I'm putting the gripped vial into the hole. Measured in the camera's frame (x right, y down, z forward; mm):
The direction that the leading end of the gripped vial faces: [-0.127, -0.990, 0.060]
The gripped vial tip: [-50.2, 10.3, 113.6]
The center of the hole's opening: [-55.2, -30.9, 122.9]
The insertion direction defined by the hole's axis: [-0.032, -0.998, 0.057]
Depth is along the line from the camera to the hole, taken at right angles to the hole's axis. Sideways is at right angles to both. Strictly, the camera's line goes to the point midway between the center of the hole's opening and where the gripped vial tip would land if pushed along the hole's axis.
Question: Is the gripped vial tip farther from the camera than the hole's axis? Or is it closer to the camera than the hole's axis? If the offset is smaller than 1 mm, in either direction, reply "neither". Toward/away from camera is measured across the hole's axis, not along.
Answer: closer

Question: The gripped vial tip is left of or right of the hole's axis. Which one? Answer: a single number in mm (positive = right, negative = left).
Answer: 0

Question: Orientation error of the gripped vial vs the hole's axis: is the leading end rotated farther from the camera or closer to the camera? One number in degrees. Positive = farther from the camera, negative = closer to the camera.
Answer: 2.4

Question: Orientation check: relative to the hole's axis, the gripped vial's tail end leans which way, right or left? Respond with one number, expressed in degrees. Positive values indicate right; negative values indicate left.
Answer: 5.0
